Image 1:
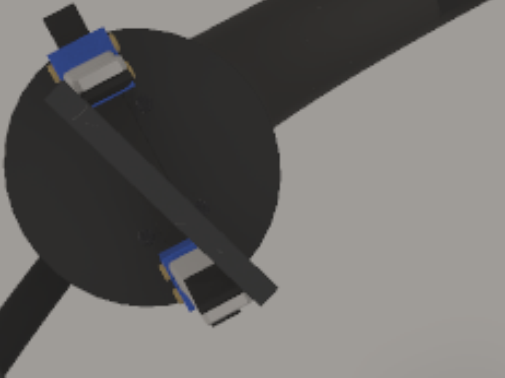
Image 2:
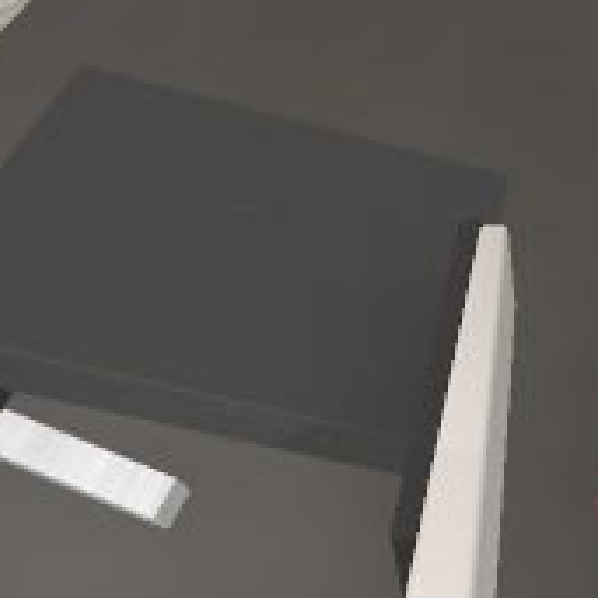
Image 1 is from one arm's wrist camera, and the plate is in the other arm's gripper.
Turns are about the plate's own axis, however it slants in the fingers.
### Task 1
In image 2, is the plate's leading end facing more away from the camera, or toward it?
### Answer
Away

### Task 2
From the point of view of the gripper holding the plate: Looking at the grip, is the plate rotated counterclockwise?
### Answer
No

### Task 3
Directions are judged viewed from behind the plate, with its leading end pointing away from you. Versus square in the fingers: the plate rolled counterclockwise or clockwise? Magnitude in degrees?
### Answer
Clockwise, 18°

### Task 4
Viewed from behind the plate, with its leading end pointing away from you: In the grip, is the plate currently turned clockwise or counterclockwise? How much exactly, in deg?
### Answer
Clockwise, 18°
